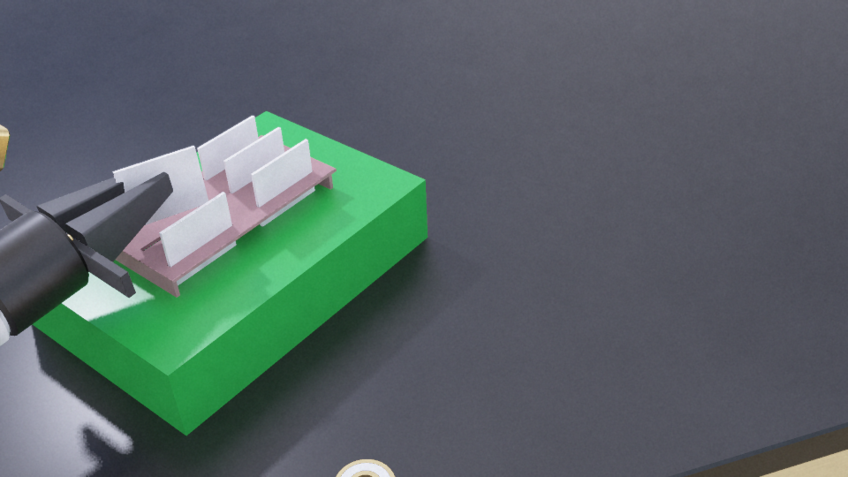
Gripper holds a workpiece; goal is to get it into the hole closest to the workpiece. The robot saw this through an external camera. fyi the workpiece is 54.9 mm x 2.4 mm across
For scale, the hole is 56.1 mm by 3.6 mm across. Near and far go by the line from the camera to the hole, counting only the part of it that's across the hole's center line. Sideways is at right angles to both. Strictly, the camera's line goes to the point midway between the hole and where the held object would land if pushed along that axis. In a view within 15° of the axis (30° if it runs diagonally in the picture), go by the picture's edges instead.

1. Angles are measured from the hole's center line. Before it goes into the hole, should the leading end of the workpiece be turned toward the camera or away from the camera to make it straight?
away
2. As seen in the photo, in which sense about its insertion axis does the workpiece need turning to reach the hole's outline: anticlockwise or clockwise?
anticlockwise
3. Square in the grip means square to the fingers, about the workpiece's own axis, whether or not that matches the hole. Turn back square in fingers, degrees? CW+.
-22.3°
